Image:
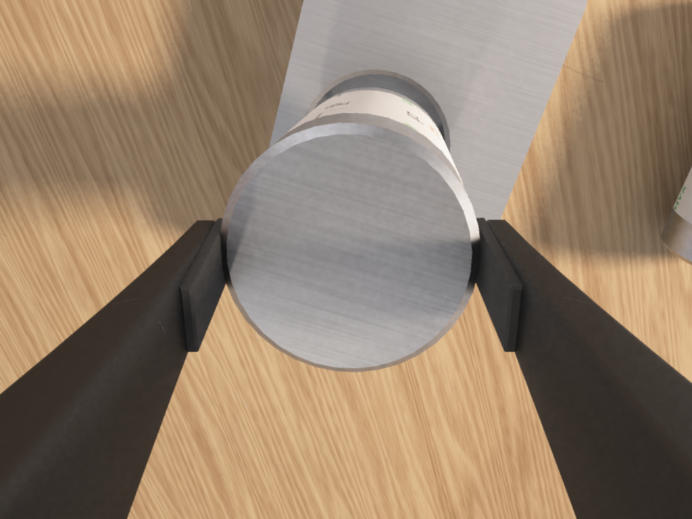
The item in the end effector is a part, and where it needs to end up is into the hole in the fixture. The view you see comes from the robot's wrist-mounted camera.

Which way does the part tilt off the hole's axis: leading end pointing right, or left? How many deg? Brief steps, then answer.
Leading end at [368, 166]
50 mm back along its center line: [361, 198]
If it were straight, that would be at [358, 214]
The difference has a component of 2.7 px right
At about 3.42 px/mm, that's 2.7 / 3.42 = 0.8 mm
Its rear end leans asin(0.8 / 50) = 1° that way, so its leading end points left
So: Left, 1°

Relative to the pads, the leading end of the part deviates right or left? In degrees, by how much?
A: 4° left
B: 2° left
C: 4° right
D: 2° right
C

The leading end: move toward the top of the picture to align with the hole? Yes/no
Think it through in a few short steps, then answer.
Leading end at [368, 166], hole at [374, 147]
Gap along the axis ≈ 33.3 mm
Pushed straight in, it lands at [373, 143]
Its miss has a component of 3.3 px toward the top of the picture
Scale that way ≈ 2.42 px/mm
Offset = 3.3 / 2.42 = 1.4 mm
So: No

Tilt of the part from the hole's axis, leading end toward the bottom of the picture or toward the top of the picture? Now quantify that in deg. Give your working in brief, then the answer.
Leading end at [368, 166]
50 mm back along its center line: [361, 198]
If it were straight, that would be at [358, 214]
The difference has a component of 16.2 px toward the top of the picture
At about 3.24 px/mm, that's 16.2 / 3.24 = 5.0 mm
Its rear end leans asin(5.0 / 50) = 6° that way, so its leading end points toward the bottom of the picture
So: Down, 6°

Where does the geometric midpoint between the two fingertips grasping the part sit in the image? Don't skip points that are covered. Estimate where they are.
[350, 244]

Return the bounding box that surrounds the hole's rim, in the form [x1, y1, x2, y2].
[304, 75, 445, 213]

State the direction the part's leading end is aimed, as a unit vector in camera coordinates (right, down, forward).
[0.08, -0.31, 0.95]

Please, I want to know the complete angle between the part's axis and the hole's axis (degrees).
6°
